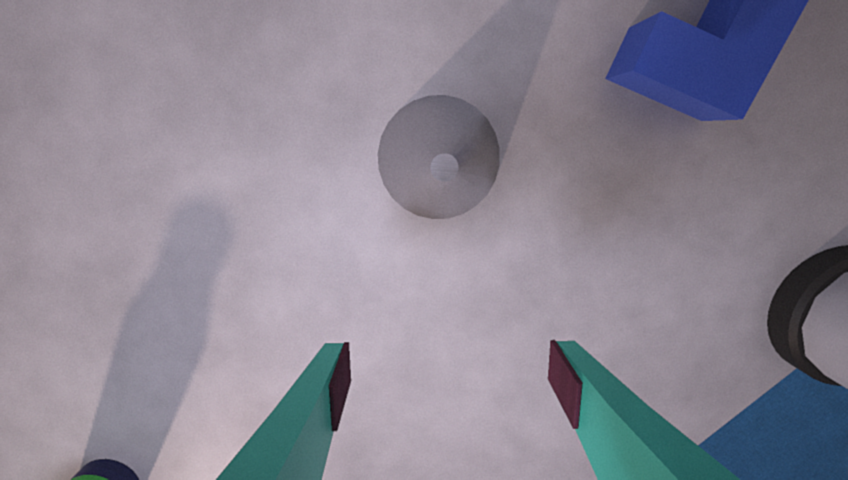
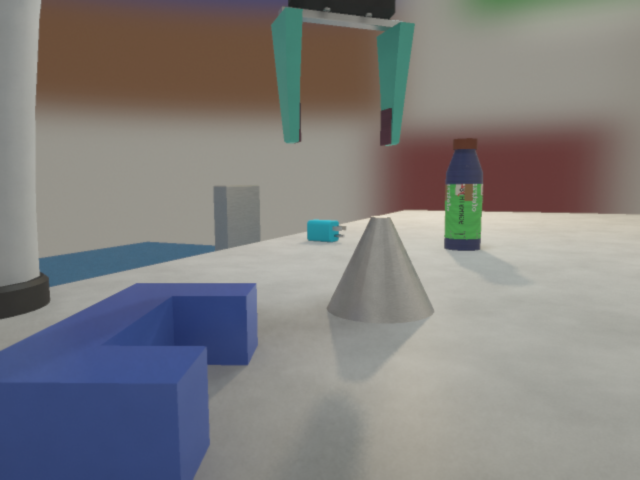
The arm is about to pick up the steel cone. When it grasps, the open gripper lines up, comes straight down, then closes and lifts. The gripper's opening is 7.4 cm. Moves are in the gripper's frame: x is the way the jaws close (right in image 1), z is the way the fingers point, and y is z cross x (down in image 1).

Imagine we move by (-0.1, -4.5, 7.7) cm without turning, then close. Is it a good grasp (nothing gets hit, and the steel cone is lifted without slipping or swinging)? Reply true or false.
false
